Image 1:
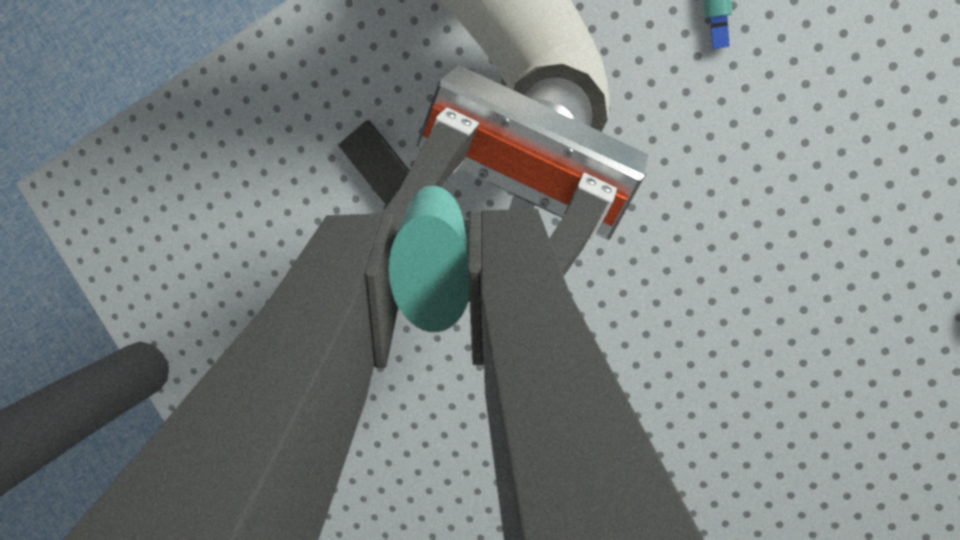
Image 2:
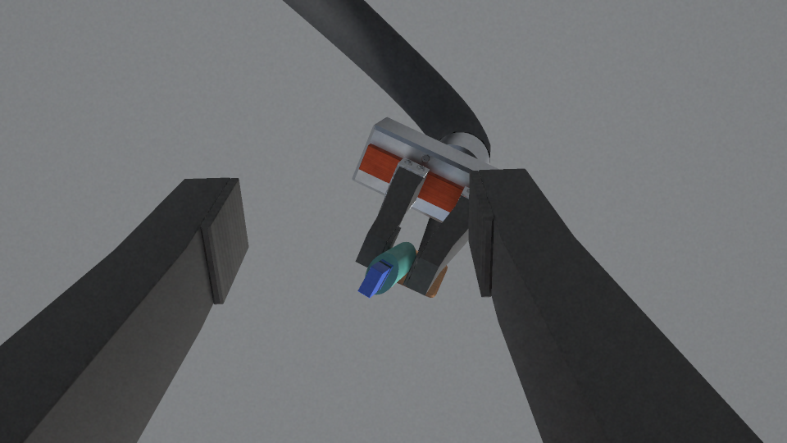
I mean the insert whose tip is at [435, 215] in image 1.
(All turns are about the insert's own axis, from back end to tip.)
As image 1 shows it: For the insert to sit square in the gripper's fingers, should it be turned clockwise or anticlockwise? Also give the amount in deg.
clockwise, 4°
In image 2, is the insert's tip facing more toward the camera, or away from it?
toward
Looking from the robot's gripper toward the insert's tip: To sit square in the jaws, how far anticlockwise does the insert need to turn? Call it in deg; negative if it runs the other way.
-4
